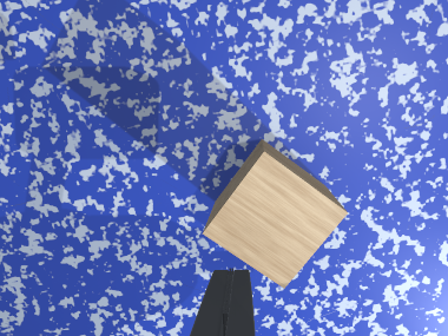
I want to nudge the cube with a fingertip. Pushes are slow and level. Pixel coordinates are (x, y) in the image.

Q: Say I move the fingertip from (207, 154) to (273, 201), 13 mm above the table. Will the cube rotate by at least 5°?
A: No
